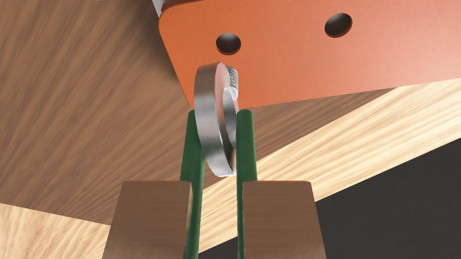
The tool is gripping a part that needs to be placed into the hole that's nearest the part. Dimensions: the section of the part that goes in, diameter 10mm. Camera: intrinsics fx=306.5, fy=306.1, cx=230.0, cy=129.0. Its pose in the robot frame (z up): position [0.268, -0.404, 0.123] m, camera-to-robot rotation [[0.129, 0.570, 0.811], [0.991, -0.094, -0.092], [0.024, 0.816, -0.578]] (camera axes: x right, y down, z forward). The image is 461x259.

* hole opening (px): (228, 44)
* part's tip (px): (225, 75)
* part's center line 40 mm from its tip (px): (219, 161)
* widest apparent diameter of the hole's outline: 26 px
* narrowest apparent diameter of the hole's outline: 22 px
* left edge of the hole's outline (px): (215, 44)
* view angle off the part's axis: 37.8°
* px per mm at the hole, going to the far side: 2.1
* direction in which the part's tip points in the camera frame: [0.03, -0.74, 0.67]

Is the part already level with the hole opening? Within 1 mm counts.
no
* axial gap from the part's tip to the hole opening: 22.5 mm
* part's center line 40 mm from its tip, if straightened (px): (223, 161)
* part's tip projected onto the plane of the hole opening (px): (225, 42)

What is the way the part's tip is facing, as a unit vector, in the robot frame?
[0.13, 0.04, -0.99]

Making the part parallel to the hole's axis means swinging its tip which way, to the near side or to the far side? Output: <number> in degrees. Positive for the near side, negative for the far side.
-0.2

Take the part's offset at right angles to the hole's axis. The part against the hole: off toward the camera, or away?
toward the camera

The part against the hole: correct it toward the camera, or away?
away

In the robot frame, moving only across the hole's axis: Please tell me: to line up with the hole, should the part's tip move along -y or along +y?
+y

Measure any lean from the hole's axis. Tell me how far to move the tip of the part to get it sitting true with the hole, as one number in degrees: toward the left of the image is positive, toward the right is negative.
1.8°

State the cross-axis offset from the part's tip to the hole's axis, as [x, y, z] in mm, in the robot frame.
[1.2, 0.9, 0.2]
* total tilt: 1.8°
